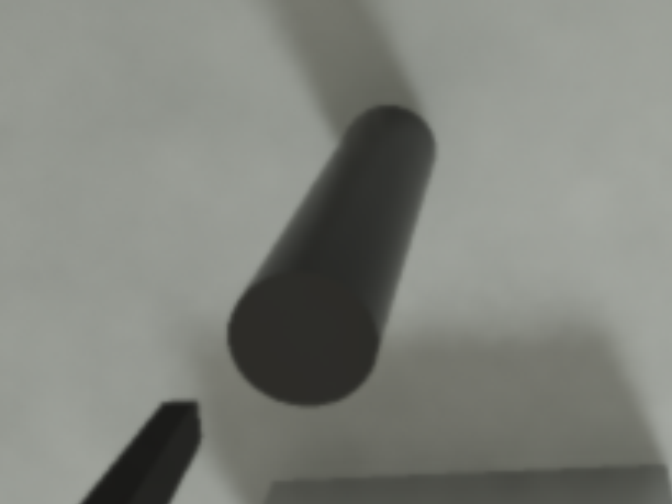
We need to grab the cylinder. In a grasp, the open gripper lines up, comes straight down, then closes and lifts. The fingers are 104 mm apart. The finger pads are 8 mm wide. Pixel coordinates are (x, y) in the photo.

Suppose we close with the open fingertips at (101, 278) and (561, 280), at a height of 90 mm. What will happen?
It's held firmly, and lifts cleanly.
